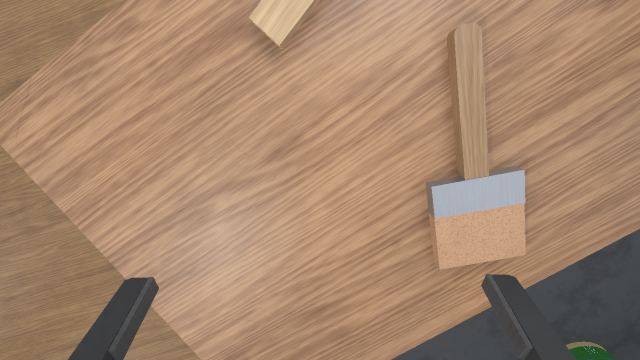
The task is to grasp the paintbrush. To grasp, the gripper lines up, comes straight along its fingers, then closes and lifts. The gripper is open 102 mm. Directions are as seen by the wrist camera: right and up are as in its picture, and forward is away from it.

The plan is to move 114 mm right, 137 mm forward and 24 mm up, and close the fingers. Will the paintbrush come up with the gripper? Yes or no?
Yes
